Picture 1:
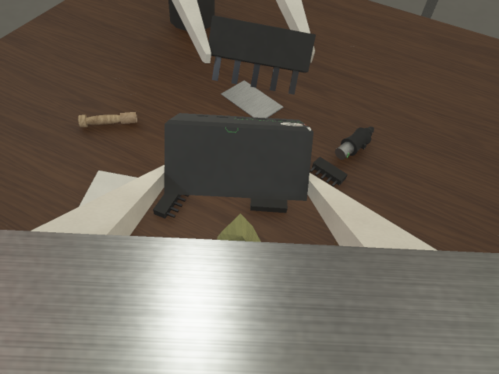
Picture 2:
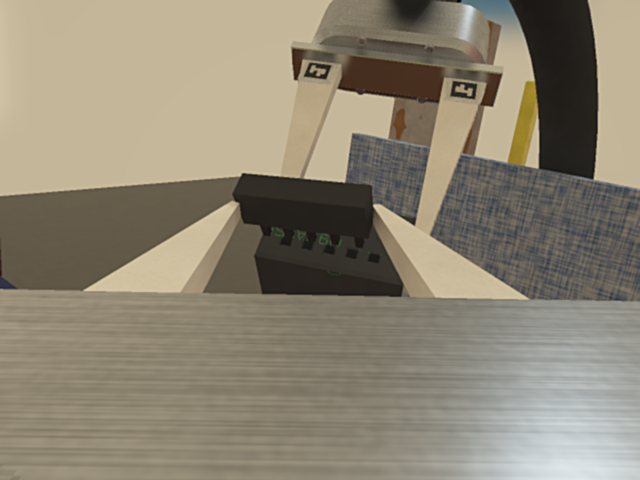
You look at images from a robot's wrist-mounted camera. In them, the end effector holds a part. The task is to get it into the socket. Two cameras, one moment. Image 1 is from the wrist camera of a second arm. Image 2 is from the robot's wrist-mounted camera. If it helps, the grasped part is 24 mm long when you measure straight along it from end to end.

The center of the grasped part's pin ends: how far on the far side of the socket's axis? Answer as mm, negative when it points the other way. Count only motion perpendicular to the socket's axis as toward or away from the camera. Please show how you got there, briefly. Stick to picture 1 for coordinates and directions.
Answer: Picture 1: leading end at [253, 87], socket at [241, 118]
Picture 2: leading end at [312, 238], socket at [329, 248]
Let g be the gap along the axis, d the offset away from picture 1's camera, and s the offset to the right in picture 1
s ≈ 3.9 mm
In picture 1 it looks 12.8 mm out along the axis: 1.0 g + 0.1 d = 12.8
In picture 2 it looks 3.4 mm out along the axis: 0.59 g - 0.77 d + 0.23 s = 3.4
Solving: g = 12.2 mm, d = 6.1 mm
Final answer: 6.1

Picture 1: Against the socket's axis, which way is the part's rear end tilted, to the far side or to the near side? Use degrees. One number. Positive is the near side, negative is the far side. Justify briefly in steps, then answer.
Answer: If it were straight, the part would be seen about 89° from end-on
It's seen about 90° from end-on
Its rear end leans 90 - 89 = 1° to the far side, so its leading end points to the near side
Final answer: -1

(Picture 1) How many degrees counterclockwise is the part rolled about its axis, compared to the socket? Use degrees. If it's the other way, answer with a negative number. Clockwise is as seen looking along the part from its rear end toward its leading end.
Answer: -1

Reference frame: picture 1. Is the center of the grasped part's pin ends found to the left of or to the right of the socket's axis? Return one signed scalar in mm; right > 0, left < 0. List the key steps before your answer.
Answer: Leading end at [253, 87], socket at [241, 118]
Gap along the axis ≈ 12.3 mm
Pushed straight in, it lands at [251, 117]
Its miss has a component of 9.4 px right
Scale that way ≈ 2.42 px/mm
Offset = 9.4 / 2.42 = 3.9 mm
Final answer: 3.9

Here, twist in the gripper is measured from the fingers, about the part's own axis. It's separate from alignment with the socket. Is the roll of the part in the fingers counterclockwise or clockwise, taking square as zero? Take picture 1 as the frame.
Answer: Clockwise

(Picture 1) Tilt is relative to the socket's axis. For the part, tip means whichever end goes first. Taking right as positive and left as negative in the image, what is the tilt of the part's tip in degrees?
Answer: -7°

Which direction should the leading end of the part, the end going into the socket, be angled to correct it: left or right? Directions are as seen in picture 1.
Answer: right

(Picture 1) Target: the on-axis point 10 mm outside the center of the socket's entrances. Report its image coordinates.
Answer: [243, 93]

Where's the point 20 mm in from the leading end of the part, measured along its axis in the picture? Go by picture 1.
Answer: [262, 37]

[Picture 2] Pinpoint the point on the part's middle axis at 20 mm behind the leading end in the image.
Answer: [302, 198]

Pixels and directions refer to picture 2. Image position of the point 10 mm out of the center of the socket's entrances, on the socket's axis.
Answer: [329, 231]

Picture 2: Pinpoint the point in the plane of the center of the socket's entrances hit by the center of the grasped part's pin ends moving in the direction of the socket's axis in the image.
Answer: [314, 260]

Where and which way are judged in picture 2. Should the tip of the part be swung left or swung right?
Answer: It should be swung left.

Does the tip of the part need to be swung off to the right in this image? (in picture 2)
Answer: No.
